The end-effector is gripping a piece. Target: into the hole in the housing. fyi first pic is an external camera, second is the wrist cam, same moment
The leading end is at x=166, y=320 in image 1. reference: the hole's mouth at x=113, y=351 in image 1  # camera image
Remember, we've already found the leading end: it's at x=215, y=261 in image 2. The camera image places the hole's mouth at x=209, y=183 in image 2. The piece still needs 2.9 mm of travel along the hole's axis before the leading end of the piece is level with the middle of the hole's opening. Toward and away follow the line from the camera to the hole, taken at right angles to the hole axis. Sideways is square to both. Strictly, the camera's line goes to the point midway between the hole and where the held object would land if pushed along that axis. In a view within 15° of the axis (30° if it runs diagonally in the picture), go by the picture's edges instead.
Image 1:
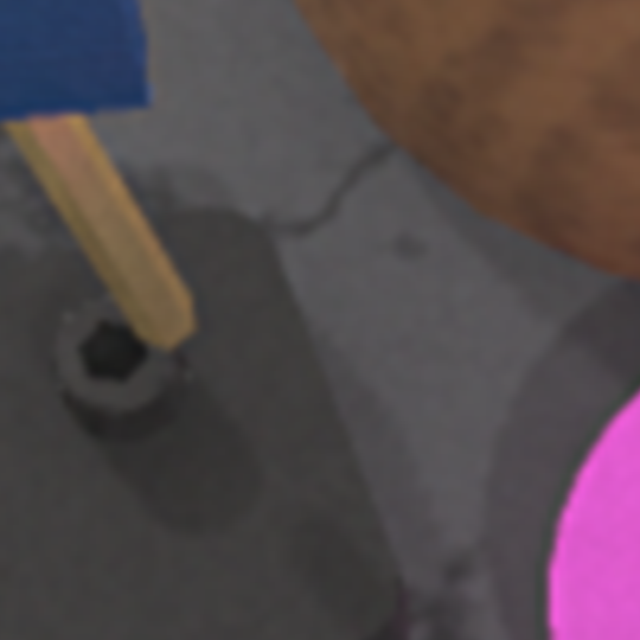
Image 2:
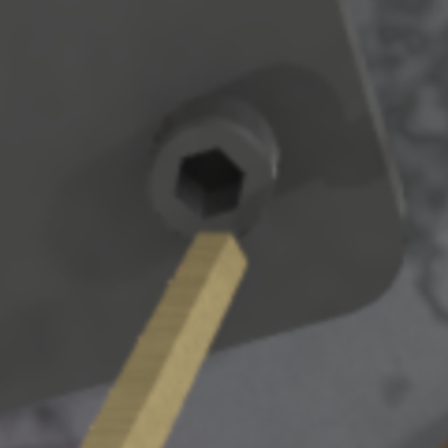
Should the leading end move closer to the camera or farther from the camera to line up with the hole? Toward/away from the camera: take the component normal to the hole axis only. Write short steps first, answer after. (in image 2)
Image 2: leading end at x=215, y=261, hole at x=209, y=183
Image 1: leading end at x=166, y=320, hole at x=113, y=351
Let g be the gap along the axis, d the offset away from image 2's camera, and s the offset to the right in image 2
s ≈ 1.4 mm
In image 2 it looks 4.7 mm out along the axis: 0.34 g + 0.94 d - 0.01 s = 4.7
In image 1 it looks 0.8 mm out along the axis: 0.45 g - 0.41 d + 0.79 s = 0.8
Solving: g = 2.9 mm, d = 4.0 mm
Answer: Closer
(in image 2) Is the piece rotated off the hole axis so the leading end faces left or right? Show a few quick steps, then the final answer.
Leading end at x=215, y=261
20 mm back along its center line: x=159, y=371
If it were straight, that would be at x=191, y=394
The difference has a component of 35.8 px left
At about 17.33 px/mm, that's 35.8 / 17.33 = 2.1 mm
Its back end leans asin(2.1 / 20) = 6° that way, so its leading end points right
Answer: Right
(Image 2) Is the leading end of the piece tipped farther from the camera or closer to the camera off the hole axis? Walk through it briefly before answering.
If it were straight, the piece would be seen about 22° from end-on
It's seen about 20° from end-on
Its back end leans 22 - 20 = 2° closer to the camera, so its leading end points farther from the camera
Answer: Farther
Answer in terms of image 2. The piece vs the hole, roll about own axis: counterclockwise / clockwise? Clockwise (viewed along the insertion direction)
Clockwise
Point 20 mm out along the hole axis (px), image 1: x=64, y=220
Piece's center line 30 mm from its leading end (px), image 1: x=66, y=156
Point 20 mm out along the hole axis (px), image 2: x=185, y=303
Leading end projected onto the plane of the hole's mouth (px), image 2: x=218, y=244
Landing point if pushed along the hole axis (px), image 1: x=173, y=339
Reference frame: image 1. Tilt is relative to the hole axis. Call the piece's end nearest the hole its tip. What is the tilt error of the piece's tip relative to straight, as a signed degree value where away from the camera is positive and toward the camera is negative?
+4°
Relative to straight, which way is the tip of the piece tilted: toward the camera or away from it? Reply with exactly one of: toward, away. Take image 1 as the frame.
away
